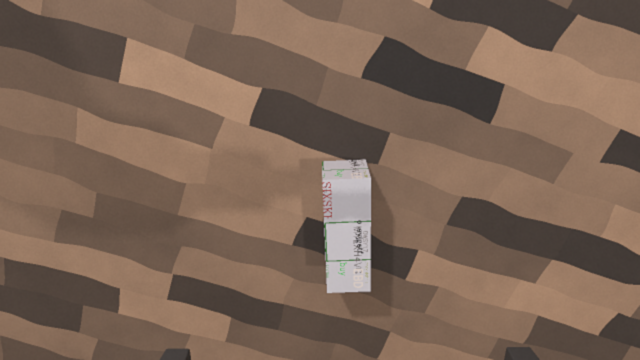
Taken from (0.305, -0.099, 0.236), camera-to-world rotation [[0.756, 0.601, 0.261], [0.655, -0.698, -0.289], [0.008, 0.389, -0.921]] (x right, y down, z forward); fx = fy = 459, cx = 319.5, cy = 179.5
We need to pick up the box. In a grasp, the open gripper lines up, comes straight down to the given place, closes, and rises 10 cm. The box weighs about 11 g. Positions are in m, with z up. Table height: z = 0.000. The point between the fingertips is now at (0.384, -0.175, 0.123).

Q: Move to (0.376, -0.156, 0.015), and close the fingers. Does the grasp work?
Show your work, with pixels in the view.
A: Open fingertips: (251, 174) and (444, 174)
Their height above the table: 0.015 m
Way in: clear.
The fingers overlap it by 0.011 m from their tips.
Width at the pads: 0.023 m
Once gripped, the pads press on it head-on.
Weight: about 11 g
Center of mass: (346, 226), 0.032 m horizontally from the middle of where it's gripped
The pads can hold that.
Answer: Yes.
